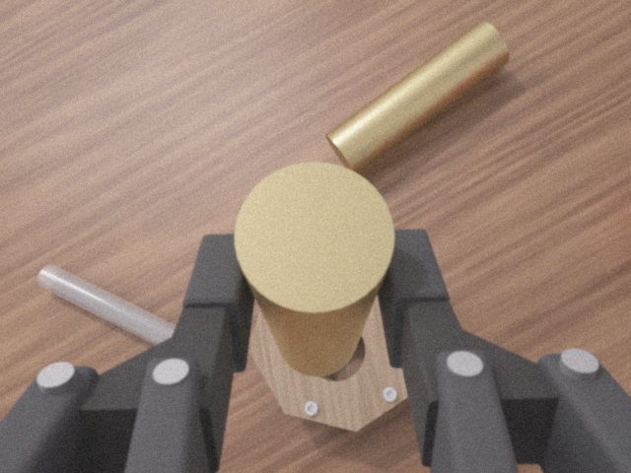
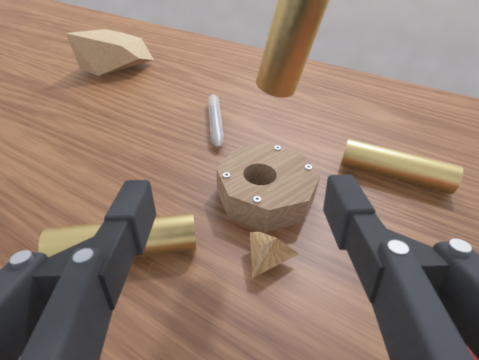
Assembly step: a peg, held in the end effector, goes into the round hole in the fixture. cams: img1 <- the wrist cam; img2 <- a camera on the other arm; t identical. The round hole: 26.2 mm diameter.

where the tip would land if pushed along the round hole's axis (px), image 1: (349, 349)
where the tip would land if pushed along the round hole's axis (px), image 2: (264, 178)
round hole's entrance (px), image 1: (335, 350)
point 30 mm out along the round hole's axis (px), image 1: (322, 345)
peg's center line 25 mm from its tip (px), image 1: (316, 319)
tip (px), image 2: (275, 85)
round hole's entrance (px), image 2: (259, 173)
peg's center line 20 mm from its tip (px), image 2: (285, 54)
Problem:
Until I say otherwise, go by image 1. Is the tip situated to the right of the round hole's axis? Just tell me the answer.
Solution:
yes
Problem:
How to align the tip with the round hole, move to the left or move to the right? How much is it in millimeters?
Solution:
6 mm left
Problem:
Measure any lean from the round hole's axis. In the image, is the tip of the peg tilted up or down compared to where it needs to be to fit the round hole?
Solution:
down
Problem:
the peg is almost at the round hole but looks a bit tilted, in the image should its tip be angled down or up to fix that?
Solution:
its tip should be angled up.
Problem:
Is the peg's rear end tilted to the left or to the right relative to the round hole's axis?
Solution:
right
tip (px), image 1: (317, 335)
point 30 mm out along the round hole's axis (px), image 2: (263, 141)
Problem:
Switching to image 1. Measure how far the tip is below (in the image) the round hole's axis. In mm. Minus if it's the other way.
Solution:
0
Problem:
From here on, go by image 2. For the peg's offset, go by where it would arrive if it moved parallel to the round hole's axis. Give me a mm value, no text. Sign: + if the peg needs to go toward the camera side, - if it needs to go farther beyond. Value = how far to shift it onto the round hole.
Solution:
-5
